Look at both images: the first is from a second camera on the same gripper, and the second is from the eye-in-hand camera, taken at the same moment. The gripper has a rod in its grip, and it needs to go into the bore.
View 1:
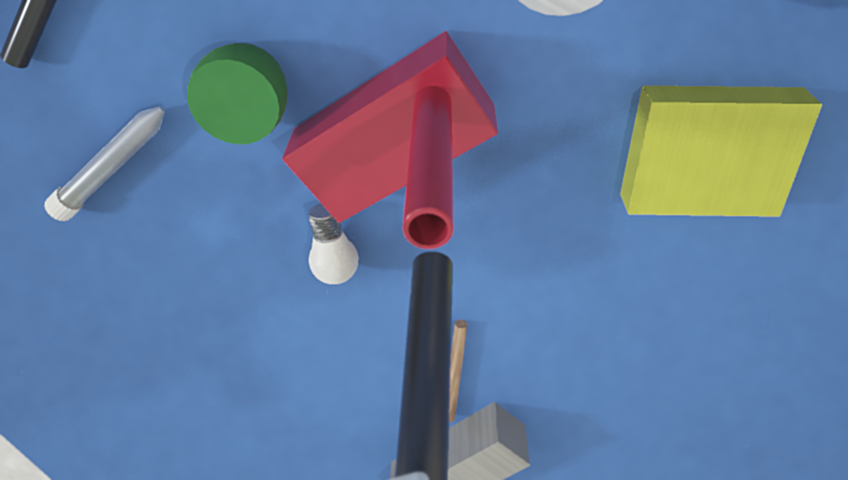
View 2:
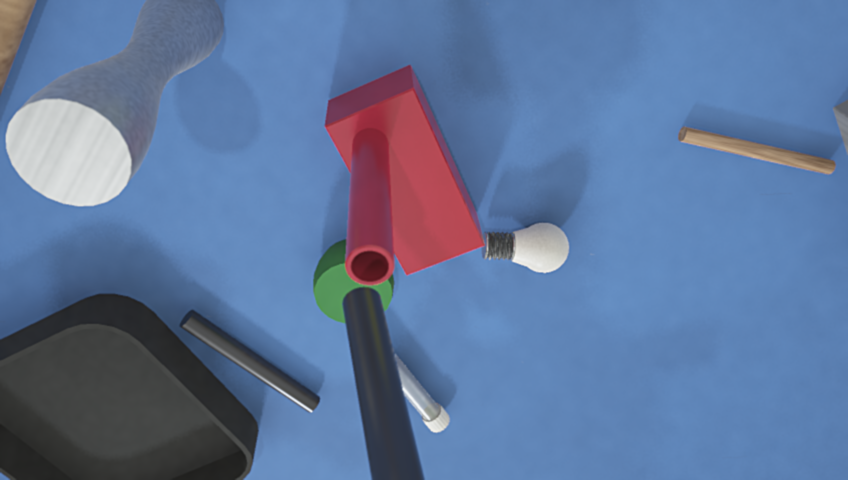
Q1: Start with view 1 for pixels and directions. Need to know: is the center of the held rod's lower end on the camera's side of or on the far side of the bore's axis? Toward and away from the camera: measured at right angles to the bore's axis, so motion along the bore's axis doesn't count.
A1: Camera's side

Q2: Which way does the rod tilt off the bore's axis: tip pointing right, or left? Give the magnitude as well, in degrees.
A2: Right, 1°

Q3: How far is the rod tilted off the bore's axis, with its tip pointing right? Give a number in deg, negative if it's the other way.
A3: 1

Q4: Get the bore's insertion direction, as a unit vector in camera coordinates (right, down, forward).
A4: [0.03, -0.59, 0.81]

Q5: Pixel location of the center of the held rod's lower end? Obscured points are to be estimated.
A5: [432, 265]

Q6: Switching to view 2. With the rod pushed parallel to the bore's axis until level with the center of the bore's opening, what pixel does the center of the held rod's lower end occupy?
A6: [362, 261]

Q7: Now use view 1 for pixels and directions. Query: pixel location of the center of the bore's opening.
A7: [428, 229]

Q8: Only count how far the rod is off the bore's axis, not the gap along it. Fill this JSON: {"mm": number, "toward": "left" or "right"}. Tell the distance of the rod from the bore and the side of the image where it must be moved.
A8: {"mm": 1, "toward": "left"}

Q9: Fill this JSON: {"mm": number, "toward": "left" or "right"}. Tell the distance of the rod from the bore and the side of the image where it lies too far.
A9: {"mm": 1, "toward": "right"}

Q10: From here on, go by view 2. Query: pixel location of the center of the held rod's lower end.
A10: [361, 302]

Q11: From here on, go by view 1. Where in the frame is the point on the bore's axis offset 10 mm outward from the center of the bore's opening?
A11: [427, 254]

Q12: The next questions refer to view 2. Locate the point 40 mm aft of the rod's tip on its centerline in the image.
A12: [390, 441]

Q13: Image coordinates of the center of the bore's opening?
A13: [369, 266]

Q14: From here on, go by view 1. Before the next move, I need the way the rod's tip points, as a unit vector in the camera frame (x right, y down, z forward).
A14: [0.05, -0.70, 0.71]

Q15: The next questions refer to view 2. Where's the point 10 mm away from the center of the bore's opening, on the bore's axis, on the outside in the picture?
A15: [369, 290]

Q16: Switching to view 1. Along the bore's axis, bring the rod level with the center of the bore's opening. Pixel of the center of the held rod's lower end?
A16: [433, 223]

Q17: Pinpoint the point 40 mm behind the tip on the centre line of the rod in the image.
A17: [424, 425]

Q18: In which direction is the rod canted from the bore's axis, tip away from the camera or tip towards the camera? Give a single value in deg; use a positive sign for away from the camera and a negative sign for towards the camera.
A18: -9

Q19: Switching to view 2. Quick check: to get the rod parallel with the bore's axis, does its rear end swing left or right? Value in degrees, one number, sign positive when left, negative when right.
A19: 8
